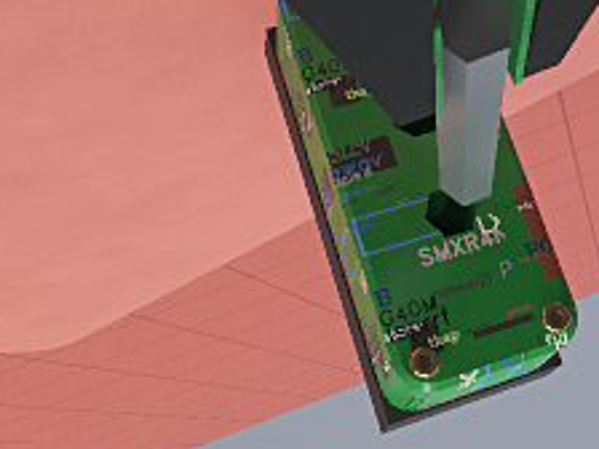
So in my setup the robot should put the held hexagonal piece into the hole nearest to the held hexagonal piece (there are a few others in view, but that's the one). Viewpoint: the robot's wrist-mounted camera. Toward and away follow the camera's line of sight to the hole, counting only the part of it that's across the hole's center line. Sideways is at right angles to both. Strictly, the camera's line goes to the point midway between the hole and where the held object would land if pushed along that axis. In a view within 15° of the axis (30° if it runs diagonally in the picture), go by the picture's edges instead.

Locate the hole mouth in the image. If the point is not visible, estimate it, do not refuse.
(451, 210)
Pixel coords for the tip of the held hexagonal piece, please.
(467, 177)
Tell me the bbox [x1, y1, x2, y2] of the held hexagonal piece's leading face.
[440, 151, 493, 205]
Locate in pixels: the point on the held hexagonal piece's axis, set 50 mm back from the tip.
(470, 95)
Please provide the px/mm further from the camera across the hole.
4.8
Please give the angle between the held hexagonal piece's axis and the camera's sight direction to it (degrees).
14°
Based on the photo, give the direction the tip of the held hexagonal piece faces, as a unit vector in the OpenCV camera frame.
[-0.02, 0.34, 0.94]
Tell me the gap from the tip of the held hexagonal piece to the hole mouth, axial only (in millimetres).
19.7 mm
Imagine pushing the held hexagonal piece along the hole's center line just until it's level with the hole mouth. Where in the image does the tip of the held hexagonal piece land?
(451, 210)
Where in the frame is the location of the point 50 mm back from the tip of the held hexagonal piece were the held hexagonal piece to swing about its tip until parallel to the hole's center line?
(525, 64)
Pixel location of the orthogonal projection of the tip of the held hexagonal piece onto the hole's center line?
(467, 178)
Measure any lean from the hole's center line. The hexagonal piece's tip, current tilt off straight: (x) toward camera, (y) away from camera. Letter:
y
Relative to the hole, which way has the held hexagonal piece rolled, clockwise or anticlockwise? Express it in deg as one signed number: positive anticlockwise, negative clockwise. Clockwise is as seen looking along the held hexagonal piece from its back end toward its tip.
3
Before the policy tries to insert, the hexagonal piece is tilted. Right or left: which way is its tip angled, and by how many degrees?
Right, 6 degrees
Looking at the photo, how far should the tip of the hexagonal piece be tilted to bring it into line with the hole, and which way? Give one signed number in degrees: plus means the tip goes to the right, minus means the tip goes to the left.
-6°
